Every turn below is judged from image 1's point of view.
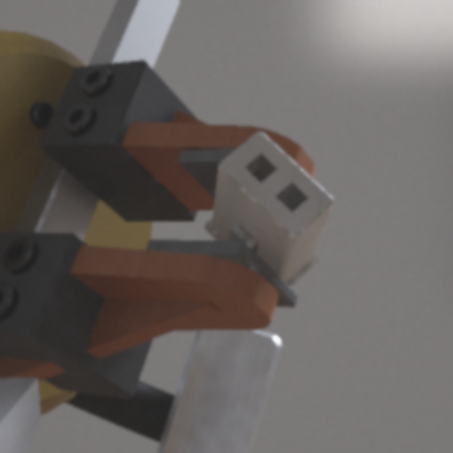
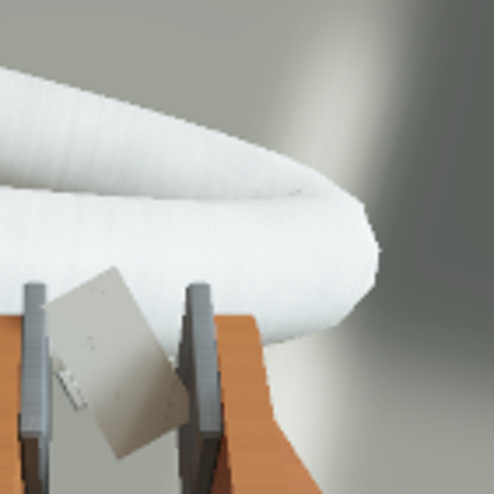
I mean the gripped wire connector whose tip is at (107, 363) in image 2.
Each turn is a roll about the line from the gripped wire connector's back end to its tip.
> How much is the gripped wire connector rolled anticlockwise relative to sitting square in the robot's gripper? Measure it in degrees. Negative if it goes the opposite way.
-29

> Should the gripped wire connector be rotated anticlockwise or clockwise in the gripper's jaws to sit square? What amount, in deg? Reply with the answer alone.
29 degrees anticlockwise
